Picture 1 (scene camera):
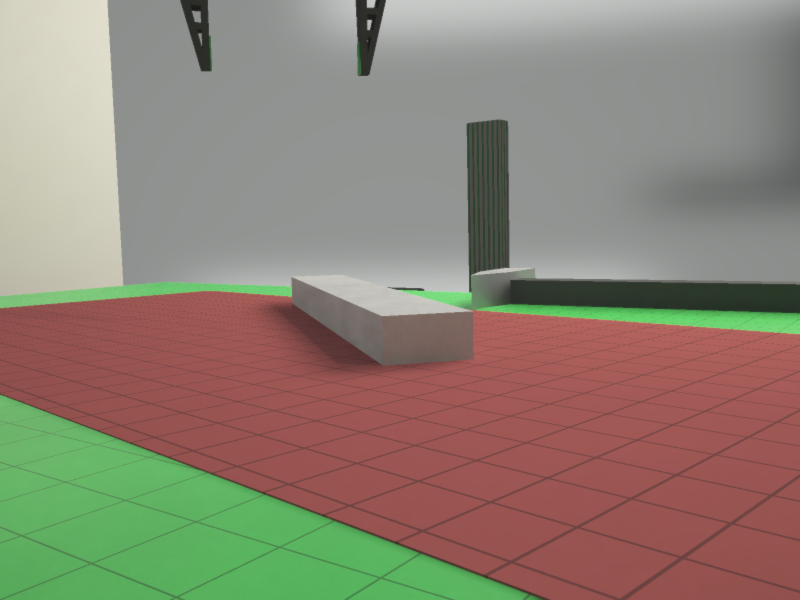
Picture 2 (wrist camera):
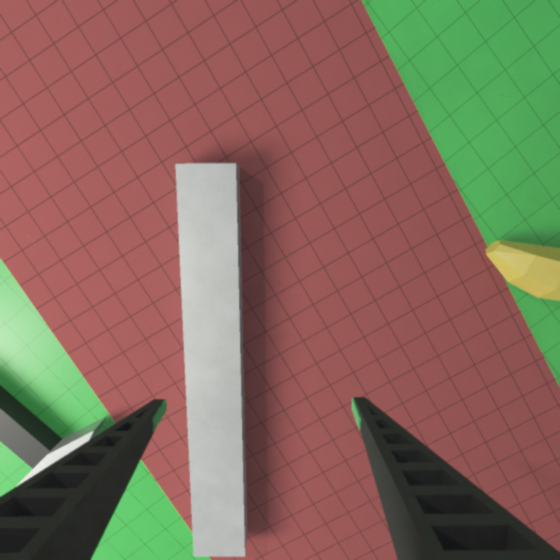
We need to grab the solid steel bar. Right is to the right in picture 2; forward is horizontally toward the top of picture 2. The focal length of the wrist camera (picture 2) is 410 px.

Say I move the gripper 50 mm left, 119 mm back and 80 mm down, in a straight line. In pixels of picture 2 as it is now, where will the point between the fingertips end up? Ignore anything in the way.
(187, 523)

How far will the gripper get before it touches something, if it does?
All the way

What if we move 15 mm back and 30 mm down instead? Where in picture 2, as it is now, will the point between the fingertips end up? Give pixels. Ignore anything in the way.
(262, 403)

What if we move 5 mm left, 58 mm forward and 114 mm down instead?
(262, 233)

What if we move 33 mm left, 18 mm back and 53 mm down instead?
(201, 388)
